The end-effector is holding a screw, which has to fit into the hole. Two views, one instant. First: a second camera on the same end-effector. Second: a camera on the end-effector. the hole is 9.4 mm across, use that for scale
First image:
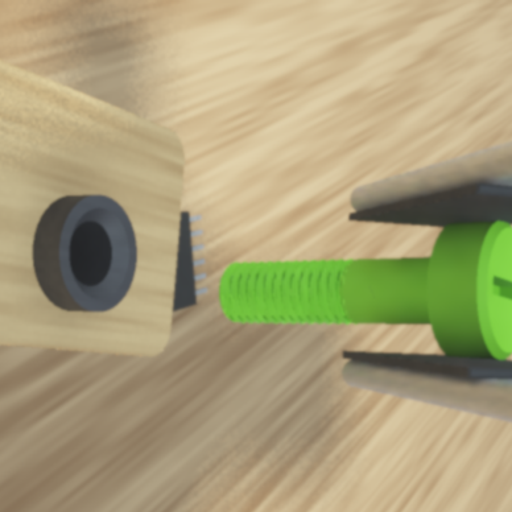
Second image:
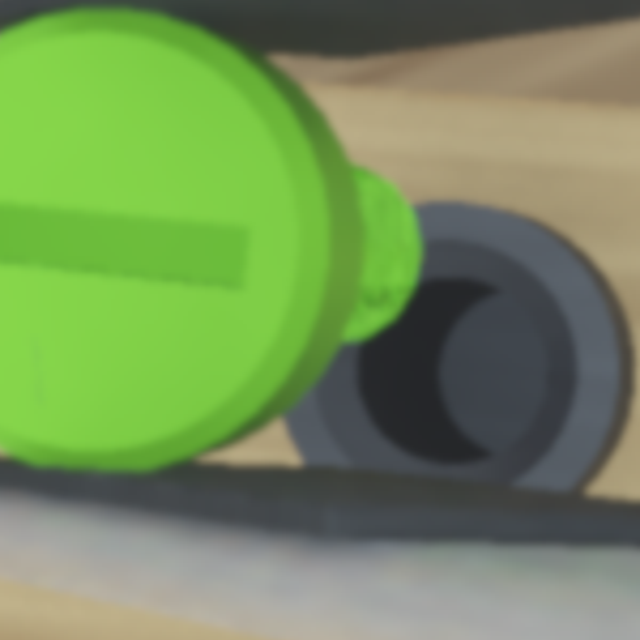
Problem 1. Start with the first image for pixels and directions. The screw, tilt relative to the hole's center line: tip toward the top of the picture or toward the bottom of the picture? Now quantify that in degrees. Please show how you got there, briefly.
Tip at (235, 292)
30 mm back along its center line: (453, 290)
If it were straight, that would be at (456, 299)
The difference has a component of 9.2 px toward the top of the picture
At about 8.87 px/mm, that's 9.2 / 8.87 = 1.0 mm
Its rear end leans asin(1.0 / 30) = 2° that way, so its tip points toward the bottom of the picture
Answer: 2° down
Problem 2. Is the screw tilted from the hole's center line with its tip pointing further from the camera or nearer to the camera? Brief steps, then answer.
If it were straight, the screw would be seen about 57° from end-on
It's seen about 55° from end-on
Its rear end leans 57 - 55 = 2° nearer to the camera, so its tip points further from the camera
Answer: Further
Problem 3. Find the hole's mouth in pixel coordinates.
(100, 253)
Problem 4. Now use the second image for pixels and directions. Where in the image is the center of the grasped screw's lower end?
(329, 251)
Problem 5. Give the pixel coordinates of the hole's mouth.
(442, 370)
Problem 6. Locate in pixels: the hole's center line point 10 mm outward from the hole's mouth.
(395, 368)
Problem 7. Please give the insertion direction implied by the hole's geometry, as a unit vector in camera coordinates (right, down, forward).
[0.45, 0.02, 0.89]
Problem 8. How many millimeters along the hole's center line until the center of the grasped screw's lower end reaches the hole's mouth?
23.2 mm
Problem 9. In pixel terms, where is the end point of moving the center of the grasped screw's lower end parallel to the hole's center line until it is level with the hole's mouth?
(447, 270)
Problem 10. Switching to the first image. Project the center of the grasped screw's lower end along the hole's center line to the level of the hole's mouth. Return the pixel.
(98, 288)
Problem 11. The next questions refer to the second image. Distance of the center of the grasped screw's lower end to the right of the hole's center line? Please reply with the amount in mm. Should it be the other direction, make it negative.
0.3
